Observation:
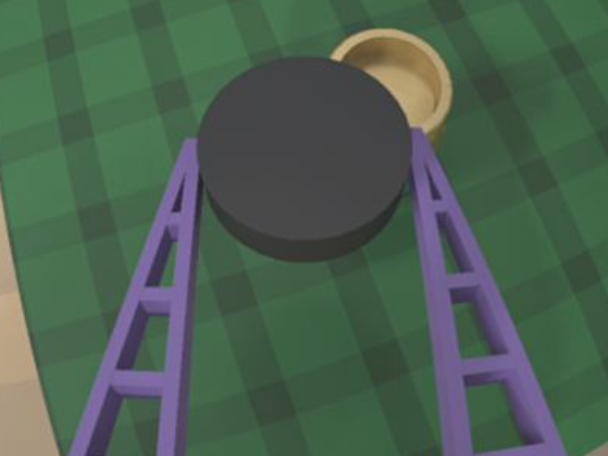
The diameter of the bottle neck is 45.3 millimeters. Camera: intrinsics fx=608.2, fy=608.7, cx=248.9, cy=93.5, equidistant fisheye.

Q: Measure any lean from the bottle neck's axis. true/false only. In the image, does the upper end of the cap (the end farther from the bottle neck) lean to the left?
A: true
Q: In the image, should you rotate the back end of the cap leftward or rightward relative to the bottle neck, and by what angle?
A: Rightward, 4°
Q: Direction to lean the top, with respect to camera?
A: Toward the camera.
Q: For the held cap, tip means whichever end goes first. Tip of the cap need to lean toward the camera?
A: No
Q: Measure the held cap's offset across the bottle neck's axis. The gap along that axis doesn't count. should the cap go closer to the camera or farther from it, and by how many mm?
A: farther from the camera, 50.6 mm
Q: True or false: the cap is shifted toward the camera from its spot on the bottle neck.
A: True
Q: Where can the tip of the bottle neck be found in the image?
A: (389, 82)
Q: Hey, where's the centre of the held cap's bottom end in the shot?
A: (304, 169)
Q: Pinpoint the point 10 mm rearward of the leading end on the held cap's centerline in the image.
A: (304, 148)
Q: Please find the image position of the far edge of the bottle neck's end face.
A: (398, 30)
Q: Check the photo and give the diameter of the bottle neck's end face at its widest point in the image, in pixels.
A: 126
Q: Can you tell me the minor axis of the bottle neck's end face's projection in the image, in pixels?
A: 111
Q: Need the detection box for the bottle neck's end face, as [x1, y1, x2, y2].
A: [326, 29, 450, 141]
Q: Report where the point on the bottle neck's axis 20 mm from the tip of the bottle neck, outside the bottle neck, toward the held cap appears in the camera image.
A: (398, 52)
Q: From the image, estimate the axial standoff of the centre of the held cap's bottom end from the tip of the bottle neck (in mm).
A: 38.0
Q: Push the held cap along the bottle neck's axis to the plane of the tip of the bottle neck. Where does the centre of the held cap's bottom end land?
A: (301, 210)
